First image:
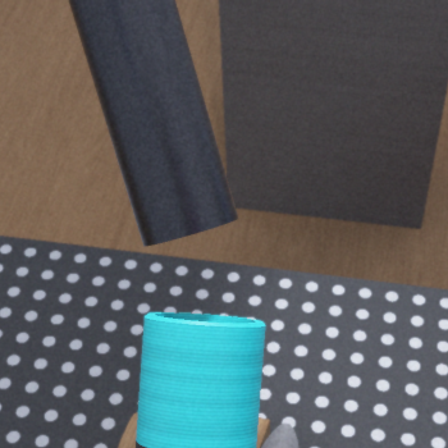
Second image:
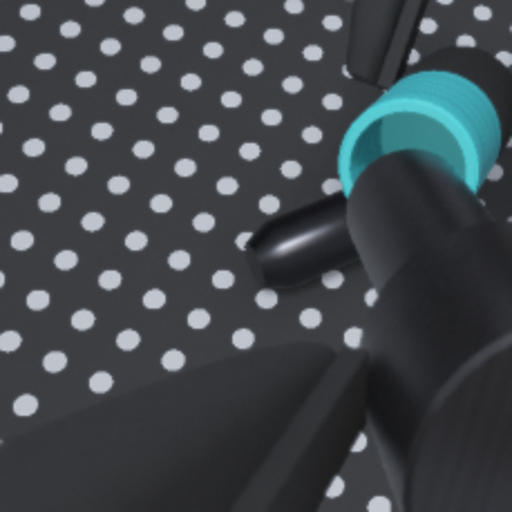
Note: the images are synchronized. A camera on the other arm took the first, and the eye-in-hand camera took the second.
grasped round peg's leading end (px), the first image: (191, 232)
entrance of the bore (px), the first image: (205, 317)
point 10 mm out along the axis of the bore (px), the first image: (210, 242)
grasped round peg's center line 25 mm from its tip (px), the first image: (135, 45)
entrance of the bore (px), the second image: (407, 169)
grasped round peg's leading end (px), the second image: (408, 209)
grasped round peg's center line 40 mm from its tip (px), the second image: (485, 337)
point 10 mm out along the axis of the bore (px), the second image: (388, 192)
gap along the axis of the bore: 11.2 mm
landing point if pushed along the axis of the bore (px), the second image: (428, 182)
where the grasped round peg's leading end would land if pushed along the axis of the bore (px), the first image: (185, 316)

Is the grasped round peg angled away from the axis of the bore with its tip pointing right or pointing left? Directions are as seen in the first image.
right

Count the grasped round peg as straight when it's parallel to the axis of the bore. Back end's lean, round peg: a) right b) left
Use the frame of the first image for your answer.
b

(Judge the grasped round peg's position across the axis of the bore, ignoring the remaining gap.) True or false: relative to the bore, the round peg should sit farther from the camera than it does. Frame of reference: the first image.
False

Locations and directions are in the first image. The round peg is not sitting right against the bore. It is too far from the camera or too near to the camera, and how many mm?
Too far from the camera, by 0.9 mm.

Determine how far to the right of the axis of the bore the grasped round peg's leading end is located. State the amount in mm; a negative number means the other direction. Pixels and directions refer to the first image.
-2.7

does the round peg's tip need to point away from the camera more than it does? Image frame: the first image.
no

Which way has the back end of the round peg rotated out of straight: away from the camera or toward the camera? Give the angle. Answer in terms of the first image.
Toward the camera, 4°

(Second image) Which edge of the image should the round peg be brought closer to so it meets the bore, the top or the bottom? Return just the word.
top

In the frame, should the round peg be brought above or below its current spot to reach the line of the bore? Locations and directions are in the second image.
Above
